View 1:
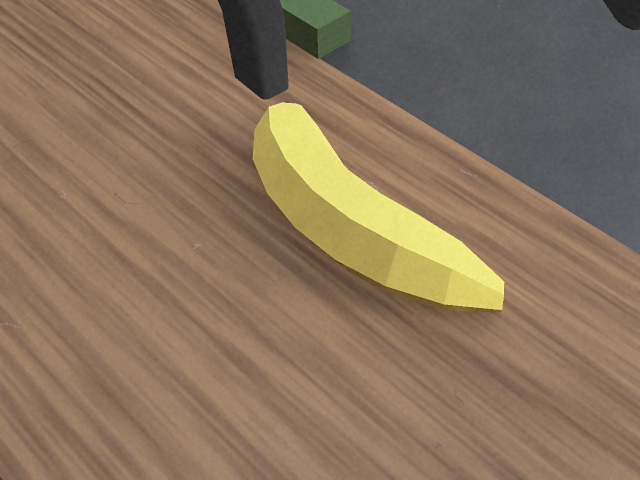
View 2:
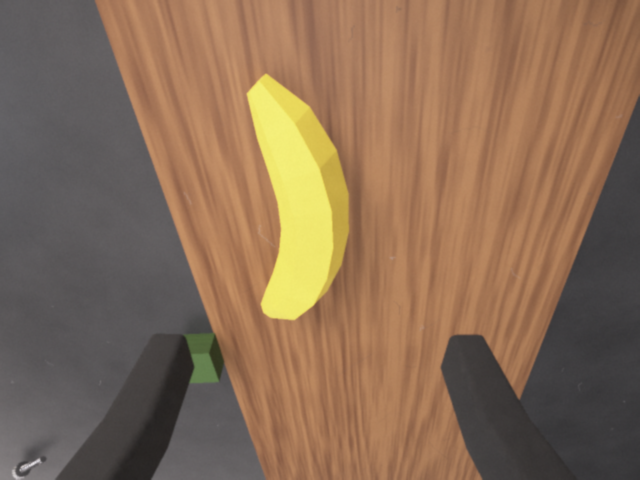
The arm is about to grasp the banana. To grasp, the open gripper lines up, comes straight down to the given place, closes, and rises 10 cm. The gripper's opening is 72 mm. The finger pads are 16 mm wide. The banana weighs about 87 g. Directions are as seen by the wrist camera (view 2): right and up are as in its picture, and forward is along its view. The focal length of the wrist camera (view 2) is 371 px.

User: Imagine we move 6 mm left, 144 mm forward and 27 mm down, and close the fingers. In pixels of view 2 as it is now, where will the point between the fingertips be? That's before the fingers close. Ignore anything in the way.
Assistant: (309, 327)

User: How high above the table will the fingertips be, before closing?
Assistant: 8 mm

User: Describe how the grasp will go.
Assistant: The fingers miss it, and close on air.
